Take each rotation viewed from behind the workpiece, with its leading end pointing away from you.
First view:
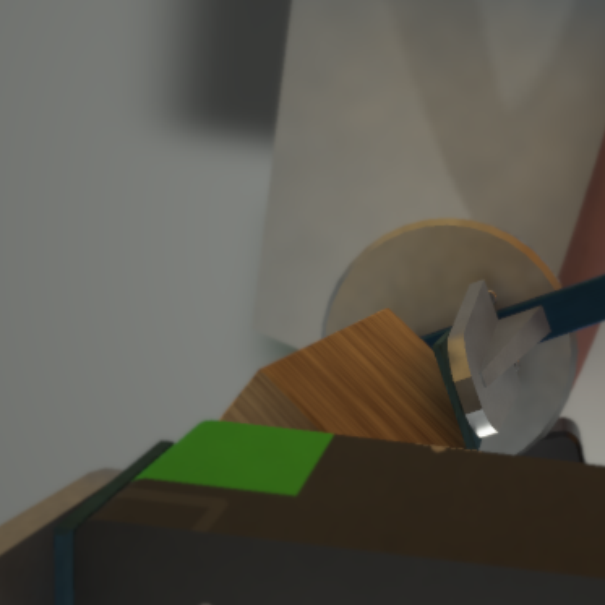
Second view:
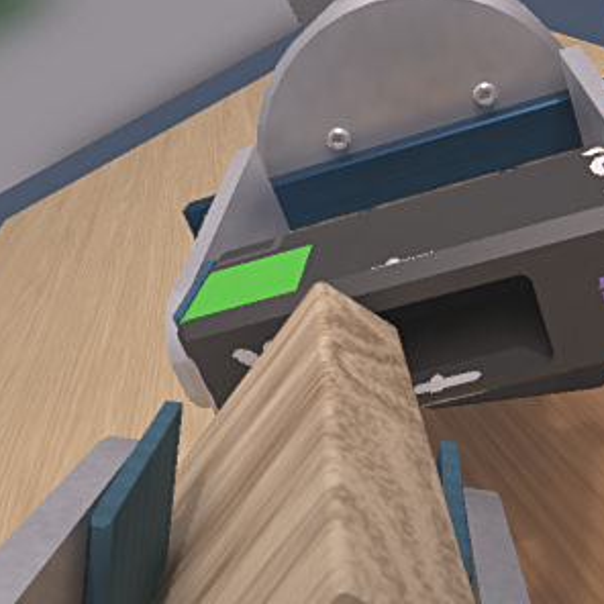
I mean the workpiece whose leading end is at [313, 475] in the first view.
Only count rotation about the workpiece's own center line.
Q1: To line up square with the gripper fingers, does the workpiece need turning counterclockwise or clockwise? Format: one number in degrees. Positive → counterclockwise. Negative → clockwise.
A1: +29
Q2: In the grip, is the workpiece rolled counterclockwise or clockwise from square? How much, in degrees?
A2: clockwise, 29°
